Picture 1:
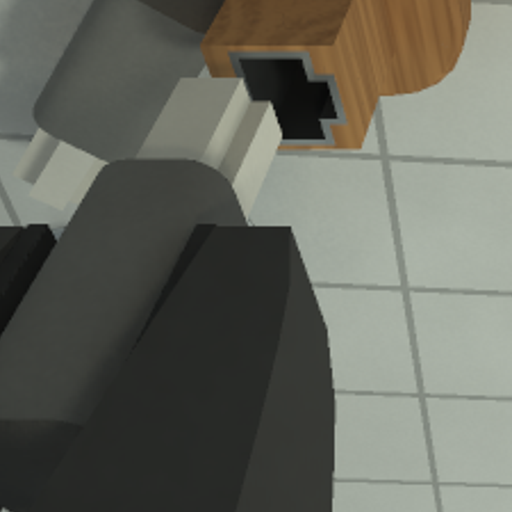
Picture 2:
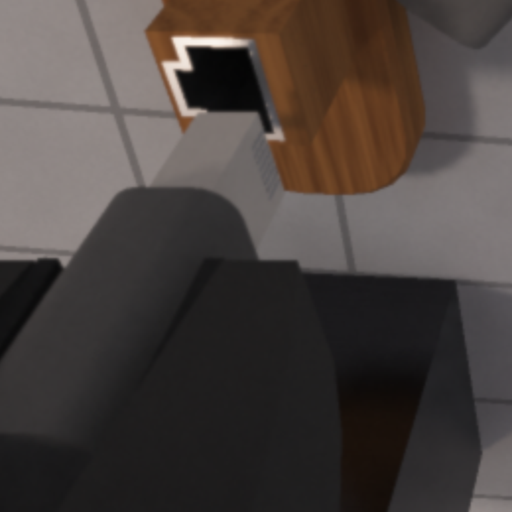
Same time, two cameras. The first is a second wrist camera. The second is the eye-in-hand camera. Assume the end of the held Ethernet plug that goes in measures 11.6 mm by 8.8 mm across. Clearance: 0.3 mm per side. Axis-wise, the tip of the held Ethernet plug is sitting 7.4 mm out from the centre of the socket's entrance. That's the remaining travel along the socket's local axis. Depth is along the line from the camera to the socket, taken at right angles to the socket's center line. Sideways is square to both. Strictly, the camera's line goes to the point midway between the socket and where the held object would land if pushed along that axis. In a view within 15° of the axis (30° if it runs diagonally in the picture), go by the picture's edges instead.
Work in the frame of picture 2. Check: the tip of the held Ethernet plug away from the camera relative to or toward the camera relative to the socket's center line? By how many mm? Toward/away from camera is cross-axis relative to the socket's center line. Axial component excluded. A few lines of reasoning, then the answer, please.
Picture 2: leading end at [243, 152], socket at [230, 90]
Picture 1: leading end at [228, 117], socket at [283, 99]
Let g be the gap along the axis, d the offset away from picture 2's camera, and s the offset to the right in picture 2
s ≈ 4.6 mm
In picture 2 it looks 5.4 mm out along the axis: 0.67 g + 0.75 d - 0.02 s = 5.4
In picture 1 it looks 4.2 mm out along the axis: 0.68 g - 0.73 d - 0.08 s = 4.2
Solving: g = 7.4 mm, d = 0.7 mm
So: away, 0.7 mm
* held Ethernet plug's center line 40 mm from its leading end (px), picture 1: [78, 419]
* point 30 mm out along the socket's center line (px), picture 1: [198, 290]
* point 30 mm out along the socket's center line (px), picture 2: [117, 268]
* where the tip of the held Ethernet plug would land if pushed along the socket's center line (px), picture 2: [265, 114]
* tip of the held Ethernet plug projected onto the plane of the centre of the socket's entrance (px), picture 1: [248, 77]
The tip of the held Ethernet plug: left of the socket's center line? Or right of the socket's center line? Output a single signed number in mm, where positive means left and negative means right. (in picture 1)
4.5
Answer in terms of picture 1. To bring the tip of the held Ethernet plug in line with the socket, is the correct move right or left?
right
